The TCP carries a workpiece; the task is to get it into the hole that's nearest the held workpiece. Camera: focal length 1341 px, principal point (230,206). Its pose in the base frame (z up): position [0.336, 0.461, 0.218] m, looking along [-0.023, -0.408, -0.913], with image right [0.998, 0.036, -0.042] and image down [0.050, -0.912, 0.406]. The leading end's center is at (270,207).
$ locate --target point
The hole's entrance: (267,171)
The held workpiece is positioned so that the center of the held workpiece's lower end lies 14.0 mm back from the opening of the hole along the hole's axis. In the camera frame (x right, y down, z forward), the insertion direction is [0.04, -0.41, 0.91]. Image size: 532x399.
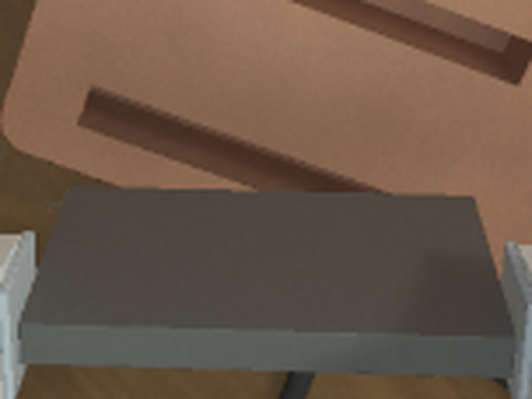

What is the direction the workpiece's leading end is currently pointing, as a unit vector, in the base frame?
[0.00, 0.01, -1.00]
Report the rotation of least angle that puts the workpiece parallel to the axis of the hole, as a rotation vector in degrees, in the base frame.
[0, 0, 0]
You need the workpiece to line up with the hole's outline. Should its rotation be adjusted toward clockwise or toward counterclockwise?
It should be adjusted toward clockwise.
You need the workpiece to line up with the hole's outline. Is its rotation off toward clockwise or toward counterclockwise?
It's off toward counterclockwise.
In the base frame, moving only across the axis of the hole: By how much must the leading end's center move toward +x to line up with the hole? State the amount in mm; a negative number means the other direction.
-1
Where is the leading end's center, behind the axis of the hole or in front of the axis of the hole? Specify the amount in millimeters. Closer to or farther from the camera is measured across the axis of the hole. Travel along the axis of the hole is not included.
0 mm
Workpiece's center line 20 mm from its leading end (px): (268,268)
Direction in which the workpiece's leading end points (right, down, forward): [0.04, -0.41, 0.91]
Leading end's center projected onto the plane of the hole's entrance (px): (271,171)
